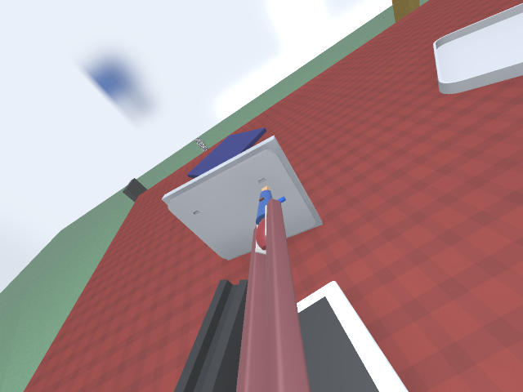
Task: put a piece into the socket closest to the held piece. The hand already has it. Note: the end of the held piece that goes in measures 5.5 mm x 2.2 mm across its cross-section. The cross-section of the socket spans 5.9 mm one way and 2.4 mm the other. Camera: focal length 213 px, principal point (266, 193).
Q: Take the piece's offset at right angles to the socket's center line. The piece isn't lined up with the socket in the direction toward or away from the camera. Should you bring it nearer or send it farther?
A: Nearer
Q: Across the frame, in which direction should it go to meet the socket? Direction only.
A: left
